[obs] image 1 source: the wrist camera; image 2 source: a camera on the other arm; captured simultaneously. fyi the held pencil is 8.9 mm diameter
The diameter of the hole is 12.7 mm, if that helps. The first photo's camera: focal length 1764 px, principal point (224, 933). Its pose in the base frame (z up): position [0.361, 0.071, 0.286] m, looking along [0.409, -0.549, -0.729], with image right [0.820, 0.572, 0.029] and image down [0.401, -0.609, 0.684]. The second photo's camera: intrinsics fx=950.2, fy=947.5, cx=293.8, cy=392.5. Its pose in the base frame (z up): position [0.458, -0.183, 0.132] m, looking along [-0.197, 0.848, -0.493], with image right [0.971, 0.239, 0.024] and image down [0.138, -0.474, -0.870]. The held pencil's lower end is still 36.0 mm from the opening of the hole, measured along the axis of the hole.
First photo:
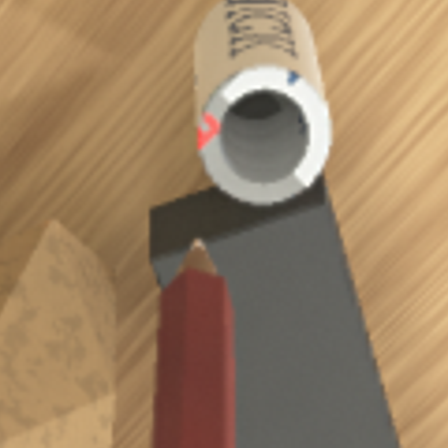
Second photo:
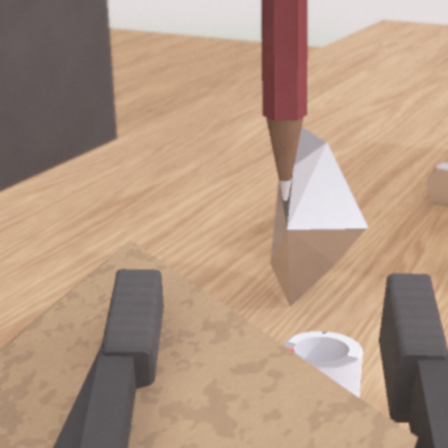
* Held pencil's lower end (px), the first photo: (198, 243)
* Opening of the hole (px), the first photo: (264, 137)
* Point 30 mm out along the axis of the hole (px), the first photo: (275, 222)
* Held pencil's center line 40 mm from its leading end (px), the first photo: (194, 396)
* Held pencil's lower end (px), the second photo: (285, 199)
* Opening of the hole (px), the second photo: (322, 348)
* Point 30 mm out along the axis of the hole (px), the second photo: (327, 222)
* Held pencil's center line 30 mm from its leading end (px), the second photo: (284, 47)
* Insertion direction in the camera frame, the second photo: [-0.02, 0.87, 0.49]
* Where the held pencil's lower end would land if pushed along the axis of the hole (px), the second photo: (282, 355)
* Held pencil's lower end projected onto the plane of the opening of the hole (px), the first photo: (193, 138)

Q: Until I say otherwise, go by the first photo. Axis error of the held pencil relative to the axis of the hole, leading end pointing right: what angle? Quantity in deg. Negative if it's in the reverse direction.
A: +2

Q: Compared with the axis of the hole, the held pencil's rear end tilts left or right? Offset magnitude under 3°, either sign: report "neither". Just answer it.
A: neither

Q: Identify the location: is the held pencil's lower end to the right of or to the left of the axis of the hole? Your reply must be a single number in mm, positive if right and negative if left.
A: -10

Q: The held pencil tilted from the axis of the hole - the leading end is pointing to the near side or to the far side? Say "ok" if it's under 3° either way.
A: ok

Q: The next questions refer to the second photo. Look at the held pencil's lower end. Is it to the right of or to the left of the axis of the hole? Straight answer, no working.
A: Left

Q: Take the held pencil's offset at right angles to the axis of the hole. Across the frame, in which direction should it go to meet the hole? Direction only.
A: right
